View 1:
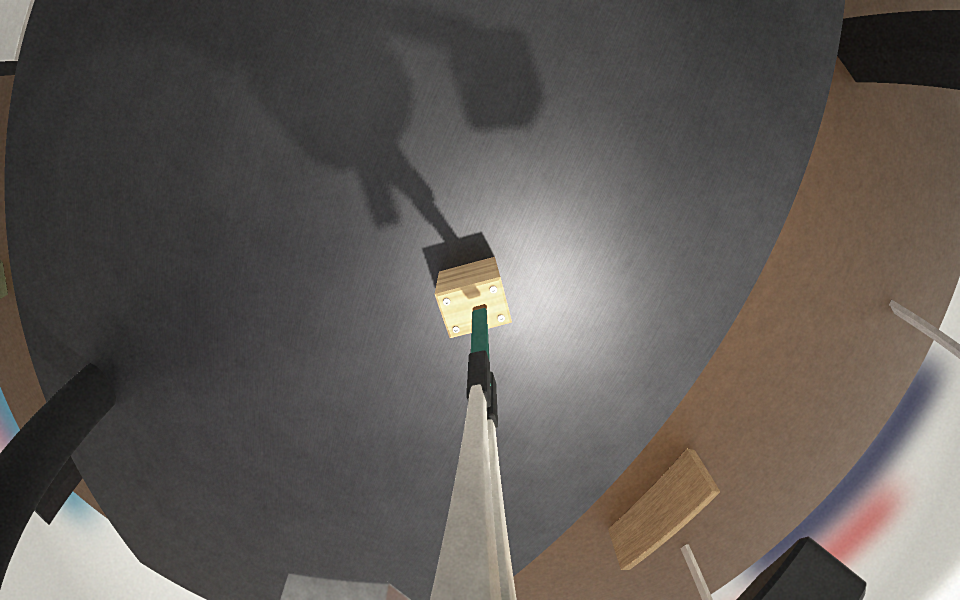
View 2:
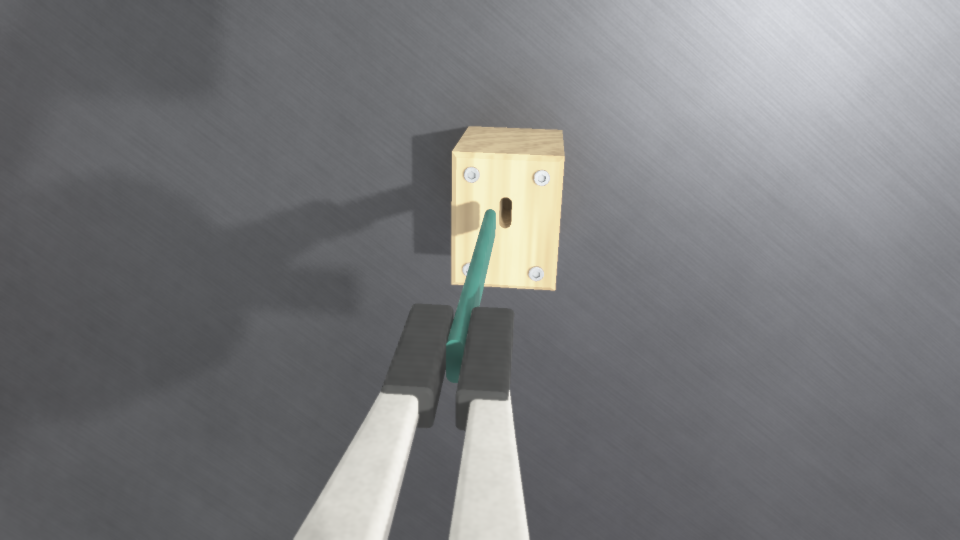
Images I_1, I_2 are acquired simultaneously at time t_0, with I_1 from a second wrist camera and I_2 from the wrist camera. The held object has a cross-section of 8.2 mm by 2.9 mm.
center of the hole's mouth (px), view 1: (479, 308)
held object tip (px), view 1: (479, 311)
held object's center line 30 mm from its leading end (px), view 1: (479, 340)
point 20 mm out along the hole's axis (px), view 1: (481, 324)
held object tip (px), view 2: (490, 224)
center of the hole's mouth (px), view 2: (505, 213)
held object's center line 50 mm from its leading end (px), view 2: (465, 318)
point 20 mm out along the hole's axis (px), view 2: (499, 237)
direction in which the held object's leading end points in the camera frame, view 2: [0.10, -0.40, 0.91]
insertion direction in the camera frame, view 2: [0.10, -0.37, 0.92]
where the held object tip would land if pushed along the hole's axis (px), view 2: (493, 211)
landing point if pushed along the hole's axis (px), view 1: (478, 303)

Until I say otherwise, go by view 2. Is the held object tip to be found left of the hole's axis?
yes

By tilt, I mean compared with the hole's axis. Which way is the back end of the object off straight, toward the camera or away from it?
Away from the camera, by 2°.

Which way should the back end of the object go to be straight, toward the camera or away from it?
Toward the camera, by 2°.

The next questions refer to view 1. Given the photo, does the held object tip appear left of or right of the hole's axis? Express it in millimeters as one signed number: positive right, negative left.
-0.3
